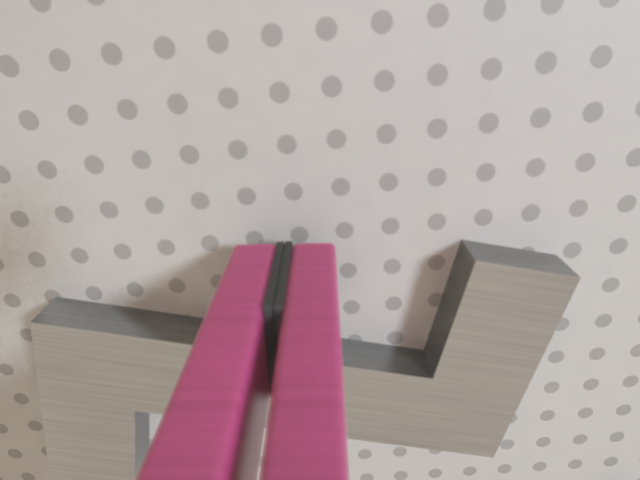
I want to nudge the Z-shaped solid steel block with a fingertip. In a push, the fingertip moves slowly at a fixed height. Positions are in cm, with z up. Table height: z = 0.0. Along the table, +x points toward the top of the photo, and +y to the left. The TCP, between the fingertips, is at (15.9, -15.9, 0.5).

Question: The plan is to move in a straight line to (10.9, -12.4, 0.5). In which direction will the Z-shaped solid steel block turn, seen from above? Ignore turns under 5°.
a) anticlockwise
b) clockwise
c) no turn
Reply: a
